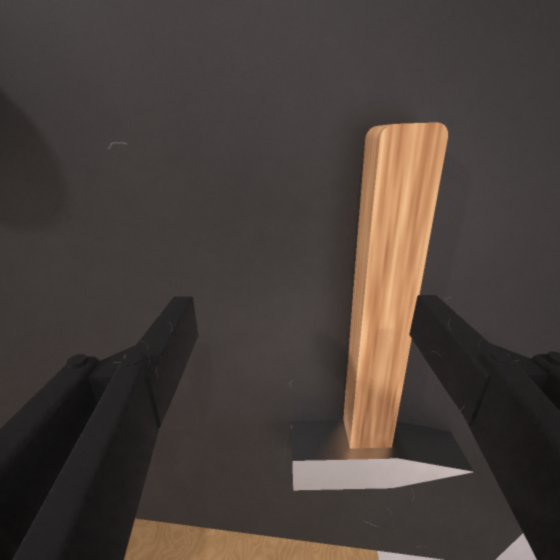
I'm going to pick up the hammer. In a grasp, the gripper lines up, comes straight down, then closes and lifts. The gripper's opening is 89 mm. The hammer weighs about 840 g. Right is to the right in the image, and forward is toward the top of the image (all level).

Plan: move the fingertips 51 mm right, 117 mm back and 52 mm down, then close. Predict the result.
It's held firmly, and lifts cleanly.

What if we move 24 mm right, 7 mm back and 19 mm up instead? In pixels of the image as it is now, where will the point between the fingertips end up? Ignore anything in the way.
(373, 362)
